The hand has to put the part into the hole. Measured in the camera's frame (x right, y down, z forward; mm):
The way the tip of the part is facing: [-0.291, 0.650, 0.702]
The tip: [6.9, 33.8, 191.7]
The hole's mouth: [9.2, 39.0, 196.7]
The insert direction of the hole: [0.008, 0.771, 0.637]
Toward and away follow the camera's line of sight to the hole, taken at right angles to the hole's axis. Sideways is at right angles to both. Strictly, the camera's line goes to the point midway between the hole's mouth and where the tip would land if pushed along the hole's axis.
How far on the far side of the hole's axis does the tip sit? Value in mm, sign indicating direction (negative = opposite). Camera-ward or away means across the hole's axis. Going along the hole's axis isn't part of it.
-0.7
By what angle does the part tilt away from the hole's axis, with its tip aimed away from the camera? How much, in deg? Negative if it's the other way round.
7
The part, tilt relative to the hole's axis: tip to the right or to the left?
left
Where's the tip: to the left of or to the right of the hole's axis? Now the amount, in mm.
left, 2.3 mm
